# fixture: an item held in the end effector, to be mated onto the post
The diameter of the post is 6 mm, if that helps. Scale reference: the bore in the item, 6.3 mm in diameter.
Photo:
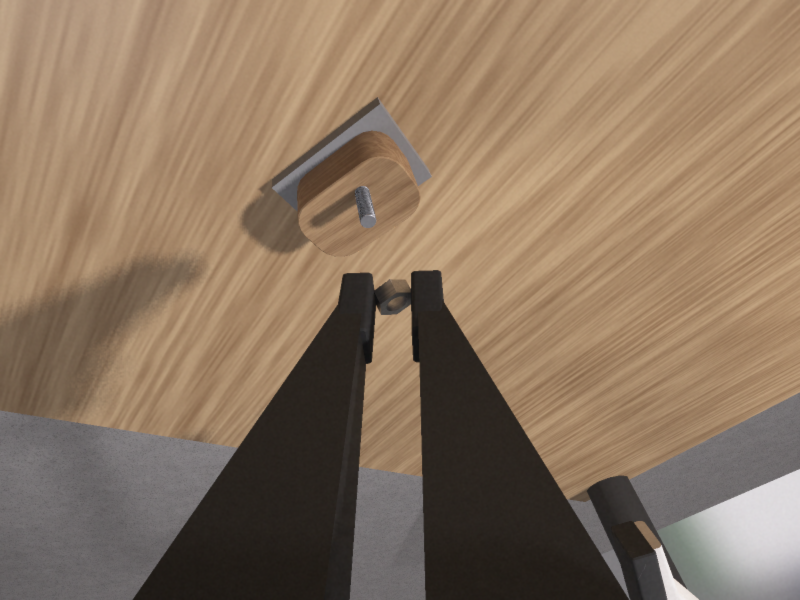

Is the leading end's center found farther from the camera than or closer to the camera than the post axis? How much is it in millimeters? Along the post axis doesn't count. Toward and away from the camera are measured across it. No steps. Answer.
5.8 mm closer
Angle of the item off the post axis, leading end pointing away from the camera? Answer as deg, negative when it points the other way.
-12
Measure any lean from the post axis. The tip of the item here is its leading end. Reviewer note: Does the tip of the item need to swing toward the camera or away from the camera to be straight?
The tip needs to swing 12° away from the camera.
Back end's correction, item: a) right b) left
b
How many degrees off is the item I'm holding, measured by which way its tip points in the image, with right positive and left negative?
-13°
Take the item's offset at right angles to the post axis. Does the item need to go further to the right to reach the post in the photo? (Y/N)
N
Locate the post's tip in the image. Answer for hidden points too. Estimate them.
(368, 221)
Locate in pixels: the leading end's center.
(389, 290)
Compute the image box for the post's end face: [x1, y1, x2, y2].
[360, 215, 376, 228]
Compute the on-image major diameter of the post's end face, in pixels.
16
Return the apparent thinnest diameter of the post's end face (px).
13
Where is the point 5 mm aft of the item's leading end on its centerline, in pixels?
(396, 303)
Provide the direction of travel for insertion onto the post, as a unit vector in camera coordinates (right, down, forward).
[-0.17, -0.70, 0.69]
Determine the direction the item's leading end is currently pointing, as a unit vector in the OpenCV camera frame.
[-0.41, -0.76, 0.51]
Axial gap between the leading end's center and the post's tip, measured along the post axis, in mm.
42.3 mm
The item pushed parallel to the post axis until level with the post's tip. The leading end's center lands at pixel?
(370, 207)
